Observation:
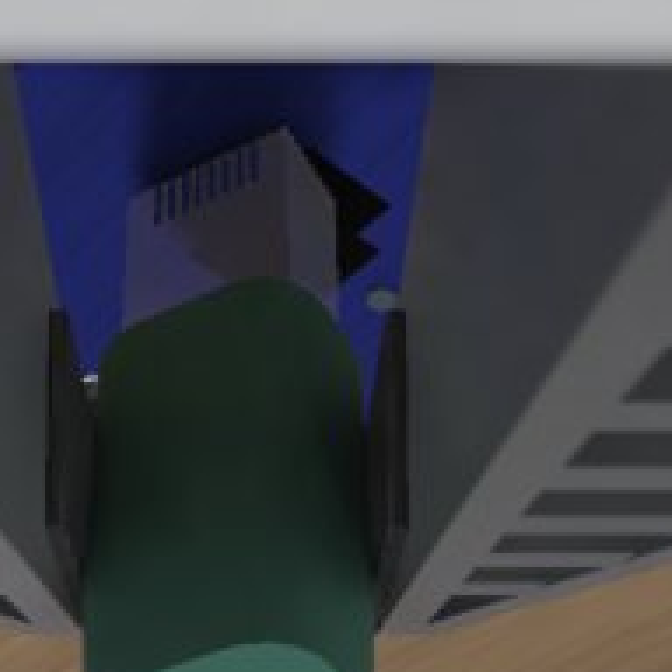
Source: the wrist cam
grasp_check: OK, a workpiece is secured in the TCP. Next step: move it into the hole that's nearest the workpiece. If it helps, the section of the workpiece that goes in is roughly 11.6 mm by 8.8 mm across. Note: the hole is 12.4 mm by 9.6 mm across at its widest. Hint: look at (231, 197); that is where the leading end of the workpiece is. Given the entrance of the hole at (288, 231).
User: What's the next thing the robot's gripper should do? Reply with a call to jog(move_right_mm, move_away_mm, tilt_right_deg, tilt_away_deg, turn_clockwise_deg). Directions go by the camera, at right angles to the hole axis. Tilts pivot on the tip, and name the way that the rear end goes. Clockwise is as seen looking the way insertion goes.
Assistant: jog(3.8, 3.2, -2, 1, -20)
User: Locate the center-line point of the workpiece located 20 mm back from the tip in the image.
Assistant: (230, 424)
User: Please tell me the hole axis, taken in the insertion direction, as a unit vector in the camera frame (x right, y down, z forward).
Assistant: [0.04, -0.84, 0.53]
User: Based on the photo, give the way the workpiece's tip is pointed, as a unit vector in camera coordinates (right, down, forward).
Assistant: [0.00, -0.84, 0.55]
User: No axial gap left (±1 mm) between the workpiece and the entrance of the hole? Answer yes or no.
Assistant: Yes
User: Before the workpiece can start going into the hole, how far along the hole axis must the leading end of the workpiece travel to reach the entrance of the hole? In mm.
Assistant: 0.6 mm
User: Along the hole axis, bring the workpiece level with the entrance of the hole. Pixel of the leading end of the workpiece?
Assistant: (232, 190)
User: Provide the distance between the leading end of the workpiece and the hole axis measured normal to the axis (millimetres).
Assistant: 5.0
